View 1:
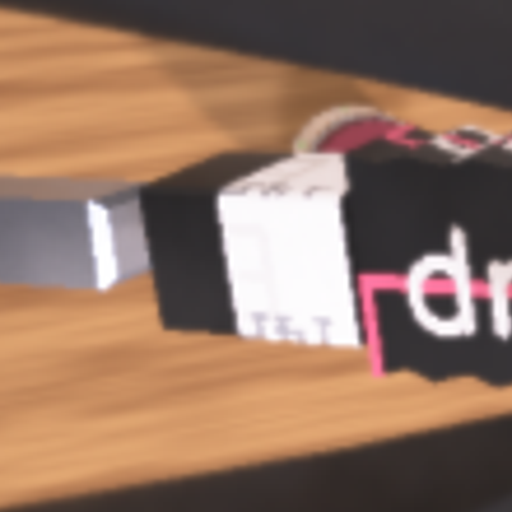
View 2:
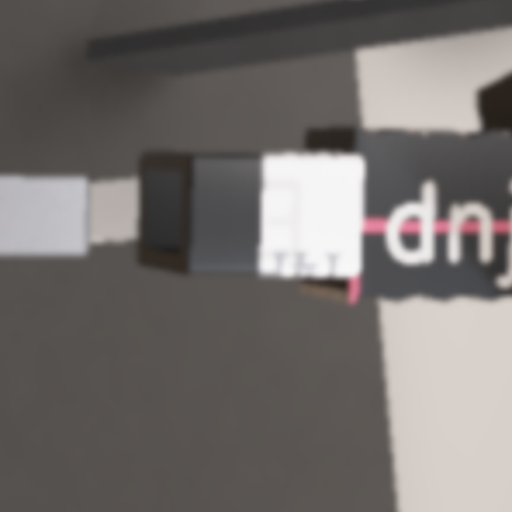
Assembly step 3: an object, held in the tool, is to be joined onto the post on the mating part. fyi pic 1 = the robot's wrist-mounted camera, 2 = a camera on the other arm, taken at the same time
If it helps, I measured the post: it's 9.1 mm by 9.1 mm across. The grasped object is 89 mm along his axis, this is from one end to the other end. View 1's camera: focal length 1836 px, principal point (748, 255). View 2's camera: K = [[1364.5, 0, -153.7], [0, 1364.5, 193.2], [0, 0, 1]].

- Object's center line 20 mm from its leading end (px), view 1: (369, 248)
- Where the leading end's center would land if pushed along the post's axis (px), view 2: (87, 210)
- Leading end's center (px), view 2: (162, 210)
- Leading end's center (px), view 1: (195, 238)
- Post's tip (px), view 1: (134, 235)
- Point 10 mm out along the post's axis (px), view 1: (215, 239)
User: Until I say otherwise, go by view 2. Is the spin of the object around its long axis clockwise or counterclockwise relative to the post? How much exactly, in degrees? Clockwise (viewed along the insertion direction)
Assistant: 3° counterclockwise
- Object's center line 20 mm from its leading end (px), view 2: (309, 212)
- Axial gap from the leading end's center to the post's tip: 10 mm
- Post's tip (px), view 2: (79, 216)
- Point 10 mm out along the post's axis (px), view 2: (155, 217)
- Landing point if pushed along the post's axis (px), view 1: (116, 234)
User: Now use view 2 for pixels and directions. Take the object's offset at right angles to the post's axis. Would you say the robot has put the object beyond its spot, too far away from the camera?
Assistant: No
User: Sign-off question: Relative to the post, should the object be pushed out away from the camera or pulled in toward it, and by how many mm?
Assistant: Out away from the camera, 3 mm
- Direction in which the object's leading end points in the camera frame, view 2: [-0.98, -0.01, -0.22]
